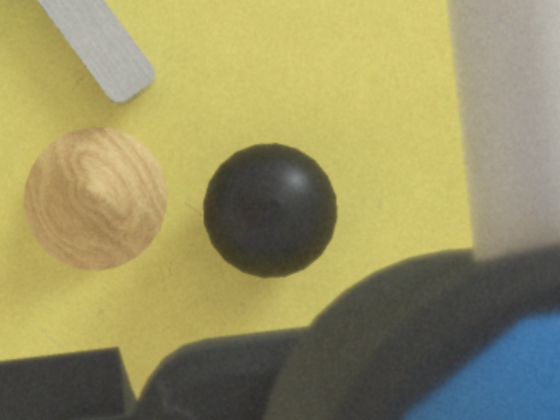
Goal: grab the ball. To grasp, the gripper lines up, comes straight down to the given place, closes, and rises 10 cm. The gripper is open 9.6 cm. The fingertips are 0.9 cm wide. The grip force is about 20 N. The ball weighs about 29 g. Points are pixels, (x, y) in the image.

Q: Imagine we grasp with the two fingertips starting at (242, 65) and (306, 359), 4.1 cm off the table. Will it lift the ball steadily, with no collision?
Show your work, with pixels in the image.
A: Way in: clear.
The fingers overlap it by 0.4 cm from their tips.
They meet a corner or a slope.
That's too steep for friction to hold.
Answer: No.
